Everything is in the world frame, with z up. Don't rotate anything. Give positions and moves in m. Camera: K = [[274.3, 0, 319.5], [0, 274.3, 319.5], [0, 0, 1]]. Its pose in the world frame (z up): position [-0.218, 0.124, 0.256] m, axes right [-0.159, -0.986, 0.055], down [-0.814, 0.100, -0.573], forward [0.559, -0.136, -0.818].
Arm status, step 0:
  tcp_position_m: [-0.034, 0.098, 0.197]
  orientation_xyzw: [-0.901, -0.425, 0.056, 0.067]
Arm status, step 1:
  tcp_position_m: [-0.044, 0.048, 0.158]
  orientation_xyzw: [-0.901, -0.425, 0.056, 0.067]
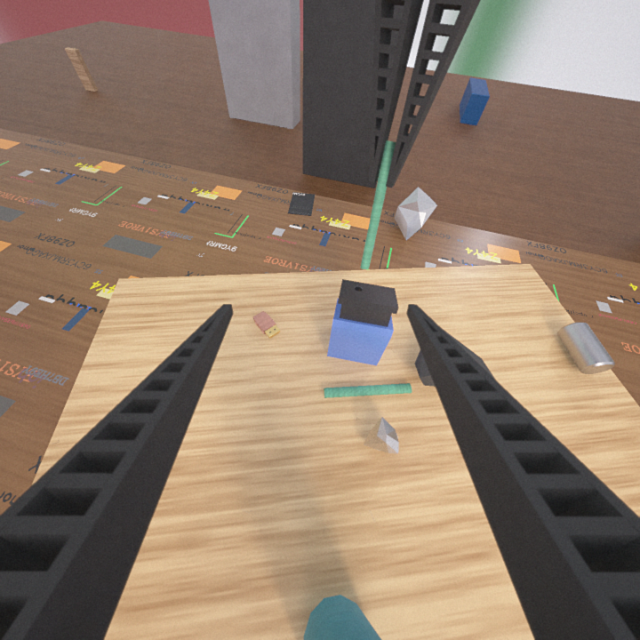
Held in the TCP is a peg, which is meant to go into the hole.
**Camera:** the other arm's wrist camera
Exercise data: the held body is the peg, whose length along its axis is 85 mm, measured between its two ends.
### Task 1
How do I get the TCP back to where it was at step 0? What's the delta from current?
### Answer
[0.010, 0.050, 0.039]
